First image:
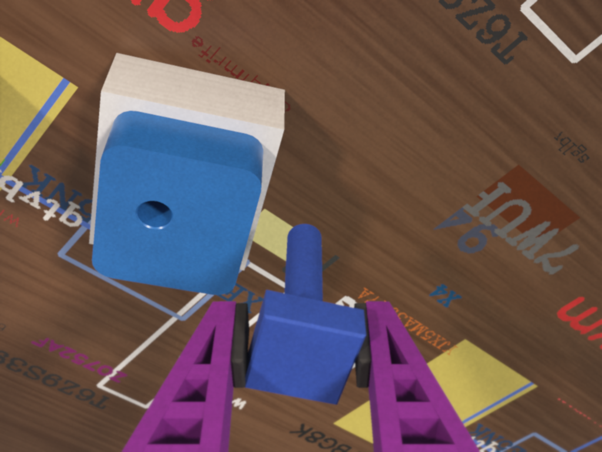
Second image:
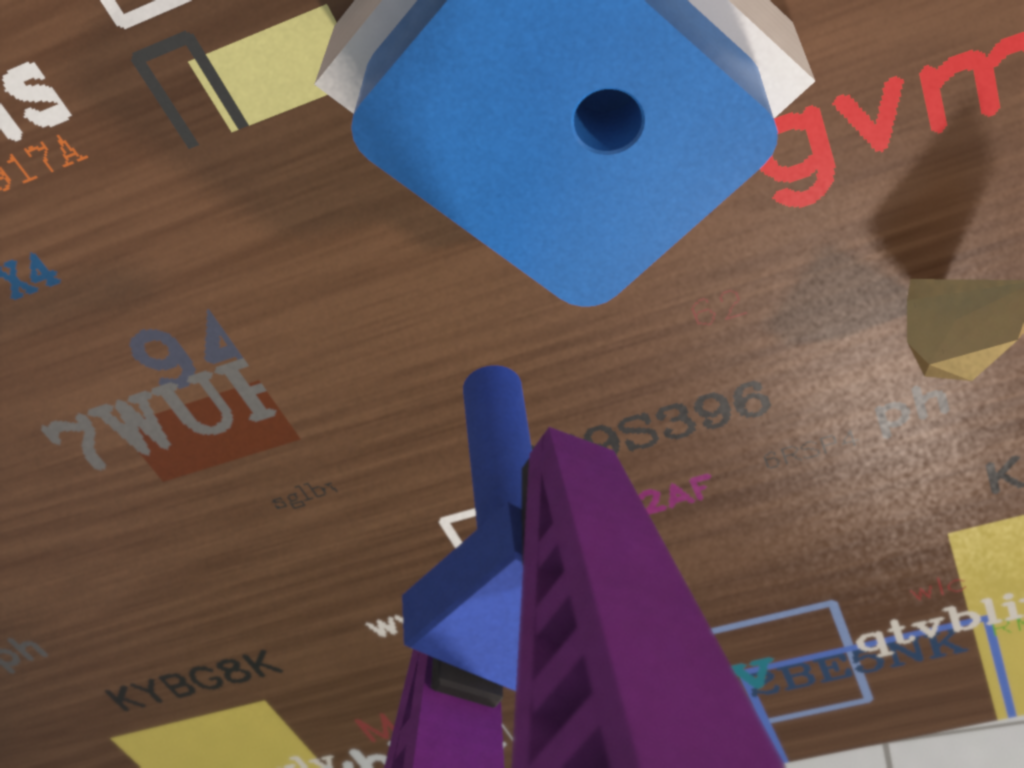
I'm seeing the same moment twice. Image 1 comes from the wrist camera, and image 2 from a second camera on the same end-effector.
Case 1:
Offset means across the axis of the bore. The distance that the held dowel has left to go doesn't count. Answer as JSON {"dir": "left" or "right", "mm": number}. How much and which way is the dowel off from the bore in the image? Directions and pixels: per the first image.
{"dir": "right", "mm": 36.9}
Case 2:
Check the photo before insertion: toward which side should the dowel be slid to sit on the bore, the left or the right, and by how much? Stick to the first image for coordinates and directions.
The left, 36.9 mm
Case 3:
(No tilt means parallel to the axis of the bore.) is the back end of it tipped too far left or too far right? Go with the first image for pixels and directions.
left
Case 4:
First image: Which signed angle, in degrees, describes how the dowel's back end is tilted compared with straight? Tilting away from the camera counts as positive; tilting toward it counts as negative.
-7°
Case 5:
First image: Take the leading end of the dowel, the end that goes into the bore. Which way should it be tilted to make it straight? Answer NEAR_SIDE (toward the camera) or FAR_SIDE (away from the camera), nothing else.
NEAR_SIDE
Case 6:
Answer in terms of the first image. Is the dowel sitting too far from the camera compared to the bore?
No
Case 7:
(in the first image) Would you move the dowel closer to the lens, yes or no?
No
